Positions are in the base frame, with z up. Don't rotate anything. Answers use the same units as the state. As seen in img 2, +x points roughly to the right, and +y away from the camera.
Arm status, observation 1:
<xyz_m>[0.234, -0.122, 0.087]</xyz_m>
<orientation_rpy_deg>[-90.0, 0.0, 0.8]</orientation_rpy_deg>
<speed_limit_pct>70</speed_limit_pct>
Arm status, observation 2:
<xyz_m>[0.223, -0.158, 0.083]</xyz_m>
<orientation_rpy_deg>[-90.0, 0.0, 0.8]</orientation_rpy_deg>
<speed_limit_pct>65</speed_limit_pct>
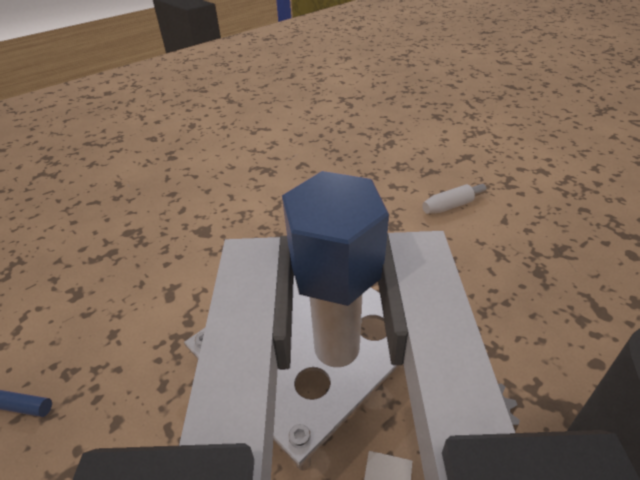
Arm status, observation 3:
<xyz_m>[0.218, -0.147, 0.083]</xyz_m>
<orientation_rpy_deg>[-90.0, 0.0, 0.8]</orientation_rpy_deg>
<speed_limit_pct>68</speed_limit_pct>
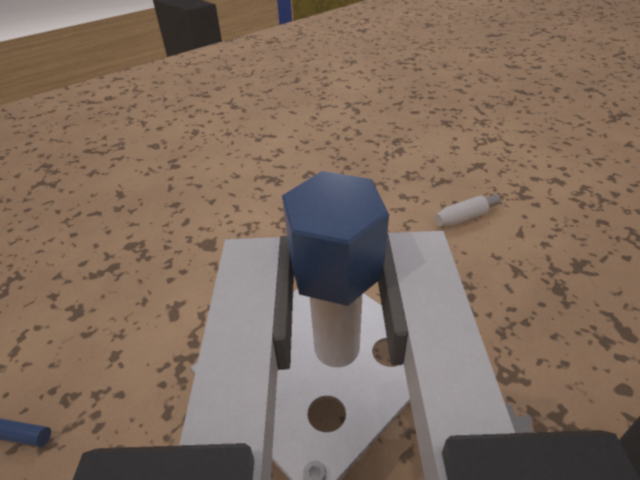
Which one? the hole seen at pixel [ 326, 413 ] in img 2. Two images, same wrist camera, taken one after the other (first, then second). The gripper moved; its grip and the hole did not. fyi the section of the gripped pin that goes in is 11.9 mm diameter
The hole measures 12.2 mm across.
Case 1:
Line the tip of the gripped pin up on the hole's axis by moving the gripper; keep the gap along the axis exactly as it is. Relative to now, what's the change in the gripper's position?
[-0.004, 0.000, 0.000]

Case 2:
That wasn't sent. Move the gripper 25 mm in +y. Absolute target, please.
[0.218, -0.122, 0.083]
